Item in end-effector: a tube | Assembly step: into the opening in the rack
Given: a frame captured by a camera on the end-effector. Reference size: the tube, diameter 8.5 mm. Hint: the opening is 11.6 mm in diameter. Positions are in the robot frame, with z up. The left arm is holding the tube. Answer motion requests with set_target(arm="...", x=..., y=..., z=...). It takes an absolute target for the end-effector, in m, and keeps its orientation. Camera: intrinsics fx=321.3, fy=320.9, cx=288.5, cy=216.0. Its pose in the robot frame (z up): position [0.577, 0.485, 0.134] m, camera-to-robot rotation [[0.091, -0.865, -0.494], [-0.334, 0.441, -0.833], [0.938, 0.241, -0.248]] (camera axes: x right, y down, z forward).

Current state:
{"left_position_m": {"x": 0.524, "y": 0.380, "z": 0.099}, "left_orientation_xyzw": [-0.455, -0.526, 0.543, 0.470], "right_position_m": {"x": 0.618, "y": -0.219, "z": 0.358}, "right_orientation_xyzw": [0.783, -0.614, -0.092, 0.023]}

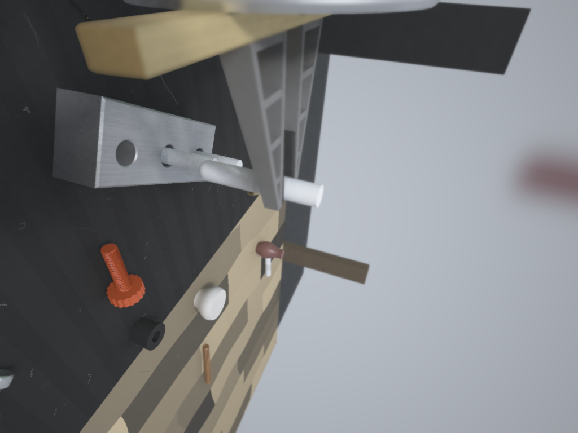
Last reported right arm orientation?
[0.783, -0.614, -0.092, 0.023]

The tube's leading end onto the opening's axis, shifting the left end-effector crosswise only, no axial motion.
set_target(arm="left", x=0.521, y=0.376, z=0.099)

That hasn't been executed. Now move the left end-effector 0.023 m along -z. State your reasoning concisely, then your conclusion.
Now at {"x": 0.524, "y": 0.380, "z": 0.099}
Move by {"x": 0.000, "y": 0.000, "z": -0.023}
x: 0.524 + 0.000 = 0.524
y: 0.380 + 0.000 = 0.380
z: 0.099 - 0.023 = 0.076
Answer: set_target(arm="left", x=0.524, y=0.380, z=0.076)
